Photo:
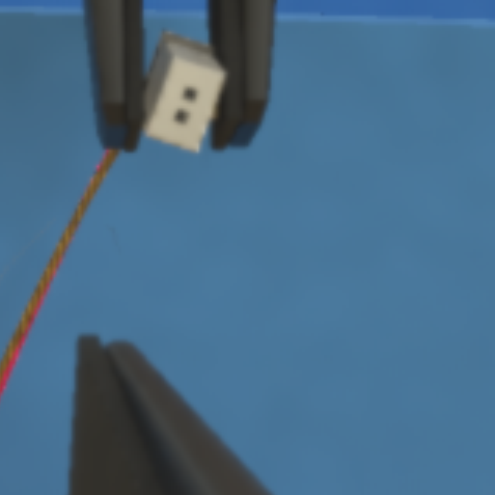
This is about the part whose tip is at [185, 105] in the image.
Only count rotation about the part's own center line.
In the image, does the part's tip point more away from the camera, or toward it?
Toward
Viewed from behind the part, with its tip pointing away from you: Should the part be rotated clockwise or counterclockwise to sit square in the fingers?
Clockwise
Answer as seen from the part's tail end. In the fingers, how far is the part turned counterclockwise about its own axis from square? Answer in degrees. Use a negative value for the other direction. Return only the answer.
19.8
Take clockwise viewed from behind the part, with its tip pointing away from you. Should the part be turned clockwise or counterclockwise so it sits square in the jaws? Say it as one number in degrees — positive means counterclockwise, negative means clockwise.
-19.8
